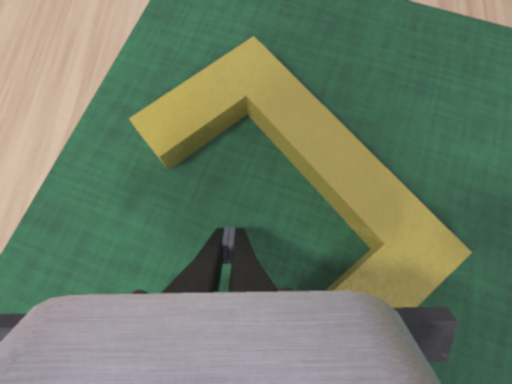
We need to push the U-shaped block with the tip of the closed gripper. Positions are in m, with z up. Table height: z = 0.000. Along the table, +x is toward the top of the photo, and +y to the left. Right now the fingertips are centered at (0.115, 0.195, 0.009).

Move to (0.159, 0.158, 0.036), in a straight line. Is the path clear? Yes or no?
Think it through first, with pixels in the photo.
Path of the gripper's tip: (230, 236) to (325, 106)
Height above the table: 0.009 m to 0.036 m
Nothing is in the way.
Answer: Yes
